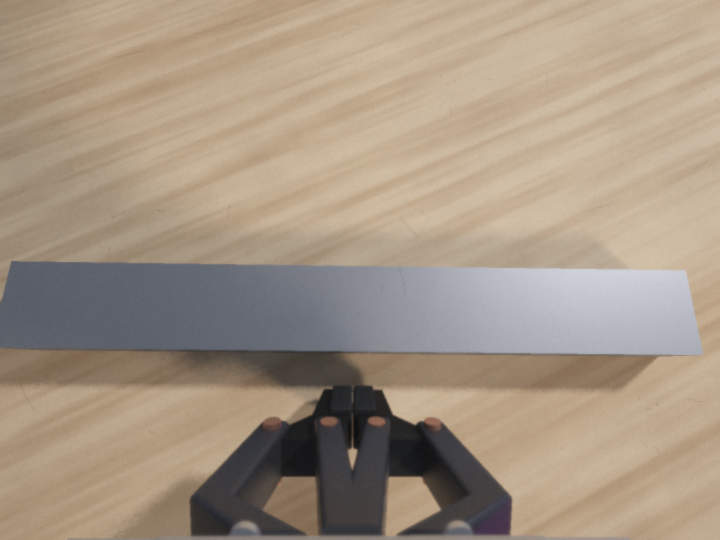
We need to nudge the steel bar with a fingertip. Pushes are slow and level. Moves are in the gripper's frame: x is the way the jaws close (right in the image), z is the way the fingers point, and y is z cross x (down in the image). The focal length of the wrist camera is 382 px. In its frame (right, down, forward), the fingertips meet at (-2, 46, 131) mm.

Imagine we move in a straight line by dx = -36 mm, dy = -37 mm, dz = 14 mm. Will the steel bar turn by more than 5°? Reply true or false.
true

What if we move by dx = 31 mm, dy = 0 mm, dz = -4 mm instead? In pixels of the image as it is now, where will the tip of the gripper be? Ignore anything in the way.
(445, 409)
